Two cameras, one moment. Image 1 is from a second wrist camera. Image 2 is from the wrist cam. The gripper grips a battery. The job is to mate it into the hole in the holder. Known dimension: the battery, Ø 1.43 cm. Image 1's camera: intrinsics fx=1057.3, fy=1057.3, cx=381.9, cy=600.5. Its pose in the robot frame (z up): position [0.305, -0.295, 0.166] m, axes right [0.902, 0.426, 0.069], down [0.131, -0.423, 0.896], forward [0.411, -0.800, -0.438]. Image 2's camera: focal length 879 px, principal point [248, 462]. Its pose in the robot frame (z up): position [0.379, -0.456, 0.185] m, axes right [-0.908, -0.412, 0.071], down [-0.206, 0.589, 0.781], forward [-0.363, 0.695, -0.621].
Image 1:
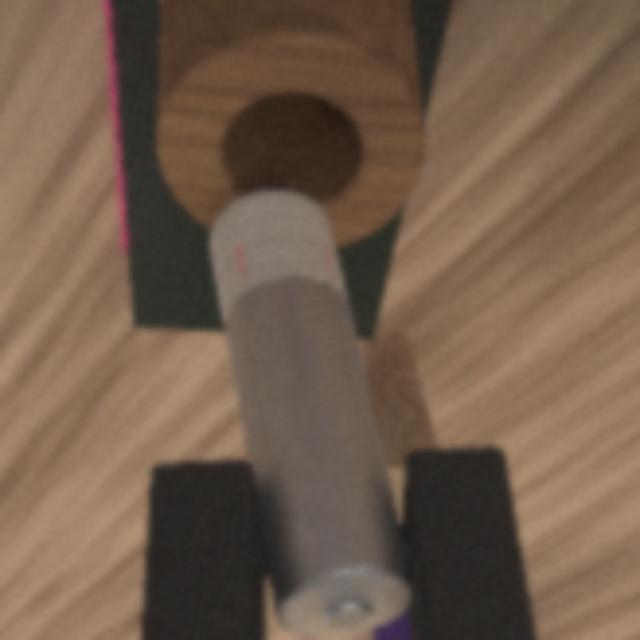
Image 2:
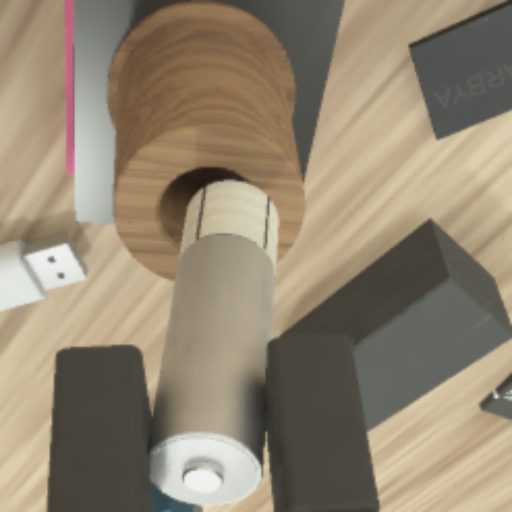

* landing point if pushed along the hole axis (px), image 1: [268, 188]
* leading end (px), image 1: [270, 236]
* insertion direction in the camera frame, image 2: [-0.07, -0.78, 0.62]
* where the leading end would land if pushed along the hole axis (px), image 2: [229, 189]
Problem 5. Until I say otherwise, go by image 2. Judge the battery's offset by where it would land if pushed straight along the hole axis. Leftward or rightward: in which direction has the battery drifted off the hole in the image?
Rightward
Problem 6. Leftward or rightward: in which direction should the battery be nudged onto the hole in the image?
Leftward
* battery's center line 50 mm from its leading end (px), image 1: [347, 607]
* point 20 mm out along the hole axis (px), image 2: [215, 294]
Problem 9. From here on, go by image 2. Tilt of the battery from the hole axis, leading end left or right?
right
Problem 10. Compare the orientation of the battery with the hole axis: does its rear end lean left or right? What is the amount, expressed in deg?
left, 7°
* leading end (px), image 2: [232, 219]
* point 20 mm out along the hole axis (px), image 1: [299, 286]
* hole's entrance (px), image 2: [210, 214]
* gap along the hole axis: 7.9 mm
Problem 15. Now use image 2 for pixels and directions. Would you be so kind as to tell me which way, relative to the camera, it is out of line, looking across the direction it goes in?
Toward the camera
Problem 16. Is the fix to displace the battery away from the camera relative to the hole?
Yes
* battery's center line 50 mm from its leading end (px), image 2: [203, 472]
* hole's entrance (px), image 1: [293, 157]
